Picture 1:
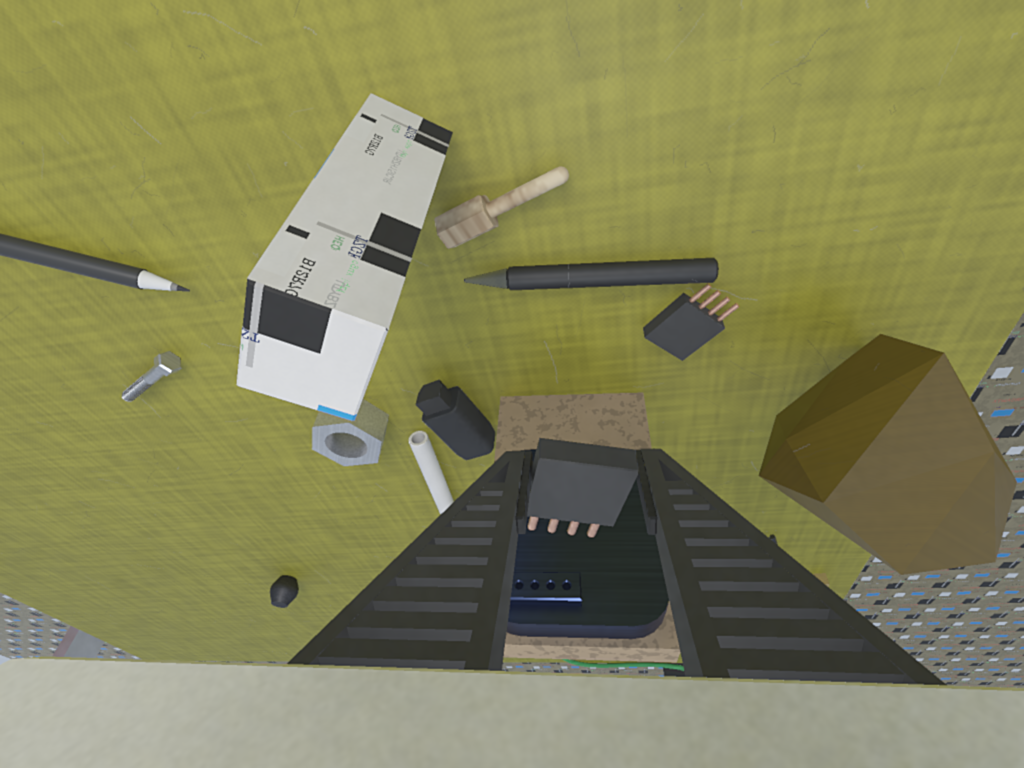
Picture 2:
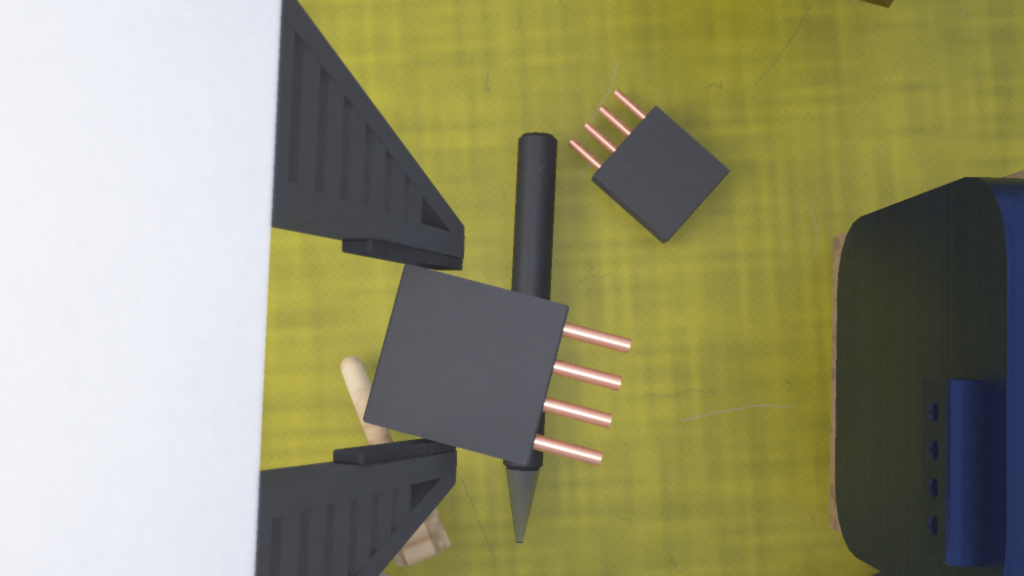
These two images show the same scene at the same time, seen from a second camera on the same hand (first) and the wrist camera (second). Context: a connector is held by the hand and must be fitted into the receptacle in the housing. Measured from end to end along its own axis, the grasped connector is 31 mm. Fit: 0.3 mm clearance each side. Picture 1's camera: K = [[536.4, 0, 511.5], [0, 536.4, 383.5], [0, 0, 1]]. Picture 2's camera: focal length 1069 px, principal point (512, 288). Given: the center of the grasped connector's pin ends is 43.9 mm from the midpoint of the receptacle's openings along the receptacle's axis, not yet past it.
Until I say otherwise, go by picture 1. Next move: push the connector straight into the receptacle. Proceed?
No. Swing the connector's back end 13.1° to the left, pivoting on its leading end. Move the connector 7.1 mm to the left and 5.2 mm further from the camera. Then push it straight in.
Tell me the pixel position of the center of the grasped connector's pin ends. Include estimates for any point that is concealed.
(561, 530)
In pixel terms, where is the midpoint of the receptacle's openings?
(542, 585)
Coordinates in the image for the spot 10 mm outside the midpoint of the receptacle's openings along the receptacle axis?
(540, 571)
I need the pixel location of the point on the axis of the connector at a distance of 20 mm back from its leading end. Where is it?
(577, 484)
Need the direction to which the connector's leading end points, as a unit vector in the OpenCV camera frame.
[-0.12, 0.71, 0.69]
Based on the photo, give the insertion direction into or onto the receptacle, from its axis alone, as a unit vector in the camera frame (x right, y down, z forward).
[0.11, 0.69, 0.72]
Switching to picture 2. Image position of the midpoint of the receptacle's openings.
(933, 468)
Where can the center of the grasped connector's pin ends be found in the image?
(615, 402)
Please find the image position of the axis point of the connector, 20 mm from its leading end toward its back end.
(468, 363)
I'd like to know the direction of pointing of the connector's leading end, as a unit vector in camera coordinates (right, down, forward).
[0.97, 0.25, -0.05]
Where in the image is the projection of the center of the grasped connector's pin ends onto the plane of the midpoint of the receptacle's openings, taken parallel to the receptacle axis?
(947, 413)
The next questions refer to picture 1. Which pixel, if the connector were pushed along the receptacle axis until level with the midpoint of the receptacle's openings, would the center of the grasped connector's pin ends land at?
(567, 599)
